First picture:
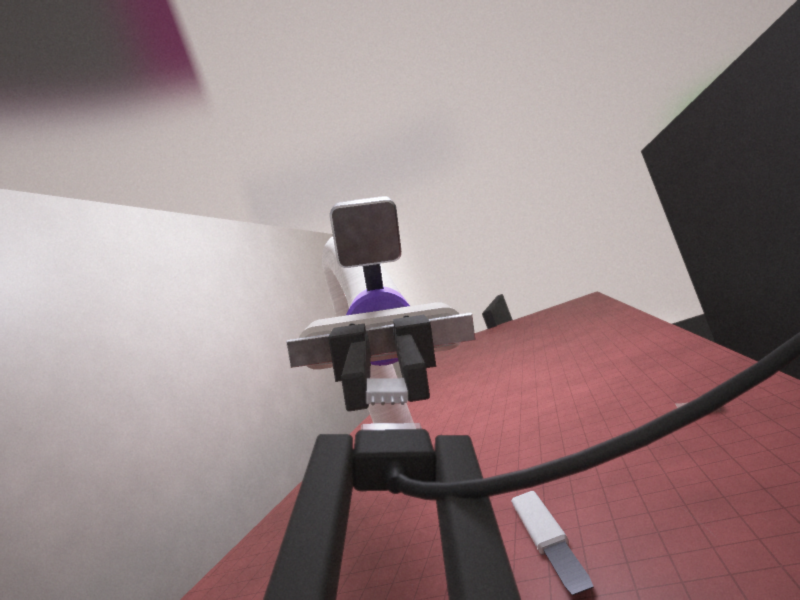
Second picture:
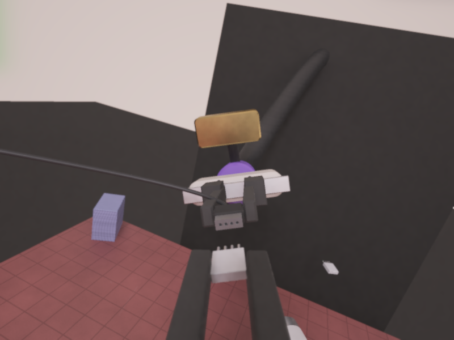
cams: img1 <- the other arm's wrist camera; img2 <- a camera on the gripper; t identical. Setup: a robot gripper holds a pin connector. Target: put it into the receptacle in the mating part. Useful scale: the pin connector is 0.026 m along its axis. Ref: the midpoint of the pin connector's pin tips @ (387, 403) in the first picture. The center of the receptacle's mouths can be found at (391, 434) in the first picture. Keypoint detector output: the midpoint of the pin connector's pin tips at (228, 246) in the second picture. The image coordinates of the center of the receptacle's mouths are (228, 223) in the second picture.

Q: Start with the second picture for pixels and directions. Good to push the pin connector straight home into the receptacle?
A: Yes. It's lined up and straight, so guide it straight in.
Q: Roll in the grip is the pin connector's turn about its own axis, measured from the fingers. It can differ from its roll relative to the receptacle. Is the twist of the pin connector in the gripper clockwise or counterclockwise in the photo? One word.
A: counterclockwise
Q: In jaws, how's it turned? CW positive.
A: -8°
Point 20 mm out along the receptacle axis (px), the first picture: (389, 411)
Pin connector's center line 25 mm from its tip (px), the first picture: (385, 384)
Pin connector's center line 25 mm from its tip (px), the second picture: (228, 275)
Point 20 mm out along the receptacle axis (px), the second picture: (228, 238)
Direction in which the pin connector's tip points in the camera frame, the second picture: [0.00, -0.20, 0.98]
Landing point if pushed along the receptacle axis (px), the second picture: (228, 223)
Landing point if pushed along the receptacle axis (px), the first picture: (390, 434)
